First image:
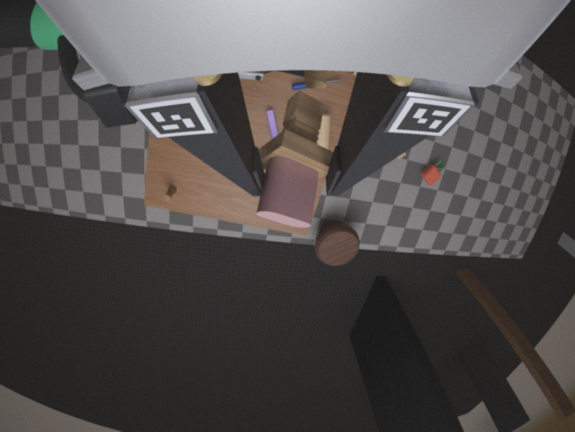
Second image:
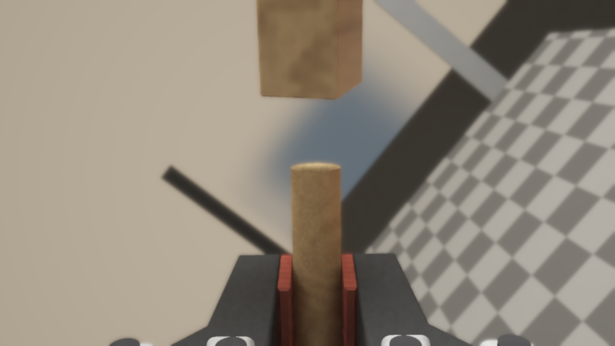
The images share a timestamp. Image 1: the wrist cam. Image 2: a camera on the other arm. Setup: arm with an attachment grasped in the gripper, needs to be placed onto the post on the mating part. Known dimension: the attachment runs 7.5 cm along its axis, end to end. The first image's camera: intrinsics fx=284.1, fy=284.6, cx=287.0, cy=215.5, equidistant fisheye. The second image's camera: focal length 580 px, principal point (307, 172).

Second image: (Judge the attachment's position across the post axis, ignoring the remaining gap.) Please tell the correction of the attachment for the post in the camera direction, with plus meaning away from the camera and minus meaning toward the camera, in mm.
+7.2 mm
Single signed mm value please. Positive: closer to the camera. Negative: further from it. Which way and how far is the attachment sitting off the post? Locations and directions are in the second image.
7.2
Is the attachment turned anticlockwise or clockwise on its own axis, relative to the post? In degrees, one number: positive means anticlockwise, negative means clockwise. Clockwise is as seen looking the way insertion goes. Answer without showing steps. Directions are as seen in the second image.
-17
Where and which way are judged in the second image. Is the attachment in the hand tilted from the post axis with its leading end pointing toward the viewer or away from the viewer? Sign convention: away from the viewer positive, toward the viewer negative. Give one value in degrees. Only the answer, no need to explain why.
11
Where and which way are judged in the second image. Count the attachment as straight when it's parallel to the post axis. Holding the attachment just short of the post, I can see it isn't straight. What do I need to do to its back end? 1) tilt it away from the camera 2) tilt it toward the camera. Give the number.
1
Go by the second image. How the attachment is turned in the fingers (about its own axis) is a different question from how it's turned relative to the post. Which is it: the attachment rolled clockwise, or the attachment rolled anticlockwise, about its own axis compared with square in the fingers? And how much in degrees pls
32 degrees clockwise
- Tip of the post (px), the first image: (315, 85)
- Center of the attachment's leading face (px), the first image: (306, 101)
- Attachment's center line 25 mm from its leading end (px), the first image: (299, 135)
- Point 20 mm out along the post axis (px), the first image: (317, 110)
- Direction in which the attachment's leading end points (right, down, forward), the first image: [0.17, -0.96, 0.24]
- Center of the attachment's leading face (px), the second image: (313, 89)
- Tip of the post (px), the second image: (315, 167)
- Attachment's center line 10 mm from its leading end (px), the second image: (313, 31)
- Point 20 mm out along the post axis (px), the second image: (314, 61)
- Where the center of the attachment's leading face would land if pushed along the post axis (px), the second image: (314, 171)
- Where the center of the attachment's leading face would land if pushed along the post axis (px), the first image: (305, 83)
